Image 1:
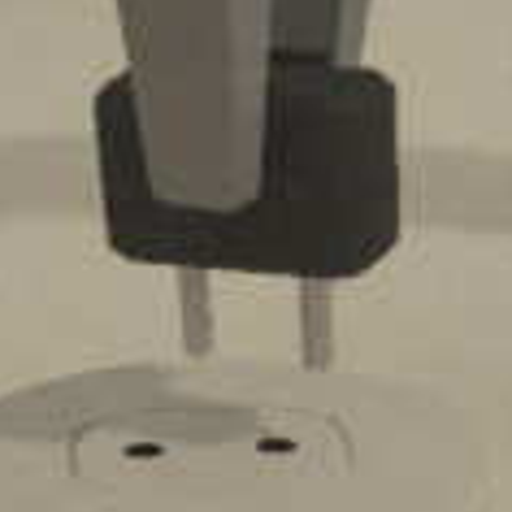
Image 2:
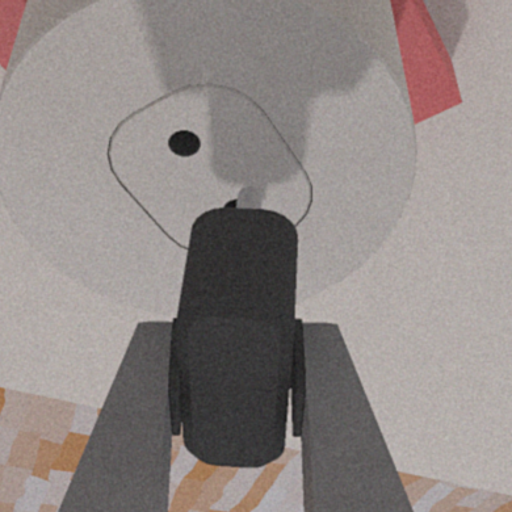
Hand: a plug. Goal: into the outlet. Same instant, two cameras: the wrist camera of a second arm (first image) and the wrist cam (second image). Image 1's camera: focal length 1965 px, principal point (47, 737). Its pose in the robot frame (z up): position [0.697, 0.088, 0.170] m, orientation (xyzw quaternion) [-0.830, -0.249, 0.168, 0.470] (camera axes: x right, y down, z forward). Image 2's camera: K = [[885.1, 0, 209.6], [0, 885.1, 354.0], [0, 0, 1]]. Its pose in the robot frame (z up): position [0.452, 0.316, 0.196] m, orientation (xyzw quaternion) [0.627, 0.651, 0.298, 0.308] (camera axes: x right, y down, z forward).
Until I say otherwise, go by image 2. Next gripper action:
Tilt the plug's tail end 4 degrees right and 2 degrees farther from the camera, pivoting on its leading end. Turn it 32 degrees counterclockwise, as seen from its tail end. Move the plug 7 mm left and 4 mm closer to the camera. Then slide it straight in.
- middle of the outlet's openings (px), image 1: (210, 448)
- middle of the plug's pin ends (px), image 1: (258, 359)
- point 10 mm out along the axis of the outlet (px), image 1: (209, 382)
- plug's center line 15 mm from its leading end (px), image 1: (251, 257)
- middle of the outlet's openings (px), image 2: (212, 178)
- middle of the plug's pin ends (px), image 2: (249, 235)
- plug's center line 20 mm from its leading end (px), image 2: (241, 311)
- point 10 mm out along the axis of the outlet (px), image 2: (210, 213)
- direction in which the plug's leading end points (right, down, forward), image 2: [0.09, -0.74, 0.66]
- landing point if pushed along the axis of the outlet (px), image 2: (249, 194)
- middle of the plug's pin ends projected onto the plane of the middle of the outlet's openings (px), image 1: (257, 436)
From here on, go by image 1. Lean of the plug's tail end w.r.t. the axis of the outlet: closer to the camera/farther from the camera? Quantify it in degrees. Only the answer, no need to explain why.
2 degrees closer
